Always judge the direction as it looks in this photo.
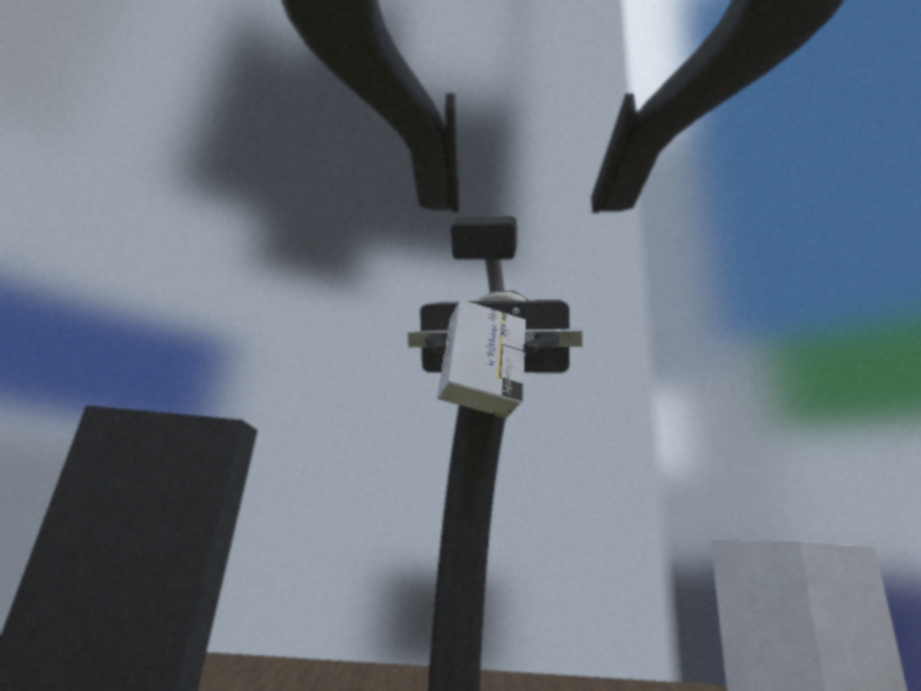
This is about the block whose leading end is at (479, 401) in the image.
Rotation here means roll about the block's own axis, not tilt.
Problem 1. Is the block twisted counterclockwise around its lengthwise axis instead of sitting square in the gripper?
no

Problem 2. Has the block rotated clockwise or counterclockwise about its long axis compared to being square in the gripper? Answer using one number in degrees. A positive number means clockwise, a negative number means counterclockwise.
27
